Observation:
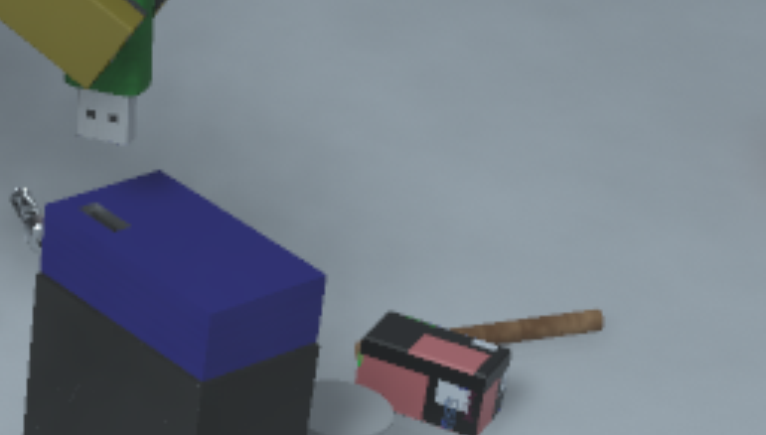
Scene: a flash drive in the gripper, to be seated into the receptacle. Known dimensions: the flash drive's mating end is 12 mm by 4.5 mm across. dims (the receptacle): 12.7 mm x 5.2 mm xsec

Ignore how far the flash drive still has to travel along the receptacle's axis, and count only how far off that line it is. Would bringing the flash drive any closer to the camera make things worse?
No
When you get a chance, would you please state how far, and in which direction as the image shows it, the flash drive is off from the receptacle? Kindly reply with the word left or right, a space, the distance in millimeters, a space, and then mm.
left 1.4 mm
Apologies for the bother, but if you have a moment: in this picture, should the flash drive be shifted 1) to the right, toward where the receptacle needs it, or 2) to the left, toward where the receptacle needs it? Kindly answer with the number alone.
1
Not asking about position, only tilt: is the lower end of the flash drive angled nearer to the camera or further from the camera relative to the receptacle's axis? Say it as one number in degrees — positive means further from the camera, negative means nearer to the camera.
-4
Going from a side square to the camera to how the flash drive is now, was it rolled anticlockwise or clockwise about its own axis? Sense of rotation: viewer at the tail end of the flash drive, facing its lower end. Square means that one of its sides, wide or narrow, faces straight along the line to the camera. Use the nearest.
Clockwise
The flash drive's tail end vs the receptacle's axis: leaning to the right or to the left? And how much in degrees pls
Left, 3°
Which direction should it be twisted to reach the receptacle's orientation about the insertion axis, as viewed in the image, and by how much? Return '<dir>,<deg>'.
clockwise,26
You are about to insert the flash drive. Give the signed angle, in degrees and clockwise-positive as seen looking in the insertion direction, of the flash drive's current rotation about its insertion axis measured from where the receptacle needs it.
-26°
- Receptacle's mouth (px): (104, 217)
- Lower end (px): (105, 137)
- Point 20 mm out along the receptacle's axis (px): (112, 133)
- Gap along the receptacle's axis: 17.3 mm
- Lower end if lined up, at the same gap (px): (111, 145)
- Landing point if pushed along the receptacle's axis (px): (99, 209)
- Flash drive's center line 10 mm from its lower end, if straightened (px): (109, 95)
